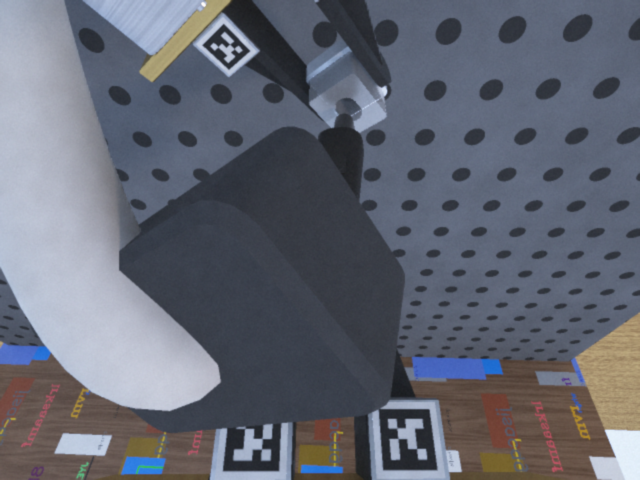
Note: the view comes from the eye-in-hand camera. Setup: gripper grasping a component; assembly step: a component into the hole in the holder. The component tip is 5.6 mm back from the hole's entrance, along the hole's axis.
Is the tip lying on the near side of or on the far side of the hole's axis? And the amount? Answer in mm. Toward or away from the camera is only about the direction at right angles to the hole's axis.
2 mm to the far side
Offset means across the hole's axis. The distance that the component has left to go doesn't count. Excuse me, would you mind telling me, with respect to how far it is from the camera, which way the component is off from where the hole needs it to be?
Too far from the camera
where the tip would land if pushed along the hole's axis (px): (344, 114)
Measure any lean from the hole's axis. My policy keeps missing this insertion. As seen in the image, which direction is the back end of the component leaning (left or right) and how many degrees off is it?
Left, 7.6 degrees
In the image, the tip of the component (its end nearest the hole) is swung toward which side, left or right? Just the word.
right
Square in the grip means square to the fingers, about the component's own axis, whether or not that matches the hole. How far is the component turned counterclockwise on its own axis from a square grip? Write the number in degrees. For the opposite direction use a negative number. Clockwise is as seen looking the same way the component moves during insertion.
13.6
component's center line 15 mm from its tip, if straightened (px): (346, 151)
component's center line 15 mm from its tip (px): (341, 151)
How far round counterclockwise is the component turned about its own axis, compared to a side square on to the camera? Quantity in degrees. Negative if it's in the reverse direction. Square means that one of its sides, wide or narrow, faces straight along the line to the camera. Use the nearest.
14.0
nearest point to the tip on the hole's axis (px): (349, 119)
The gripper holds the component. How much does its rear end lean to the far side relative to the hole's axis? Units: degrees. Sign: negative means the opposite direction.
-1.1
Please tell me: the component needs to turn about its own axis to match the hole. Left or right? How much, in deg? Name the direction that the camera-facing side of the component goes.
27.1° left
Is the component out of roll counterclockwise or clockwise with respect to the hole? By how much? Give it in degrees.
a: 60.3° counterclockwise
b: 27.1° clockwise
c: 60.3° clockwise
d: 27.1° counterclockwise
b
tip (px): (345, 124)
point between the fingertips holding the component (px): (325, 247)
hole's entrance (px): (348, 110)
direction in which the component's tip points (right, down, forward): [0.13, -0.86, 0.50]
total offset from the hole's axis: 3 mm
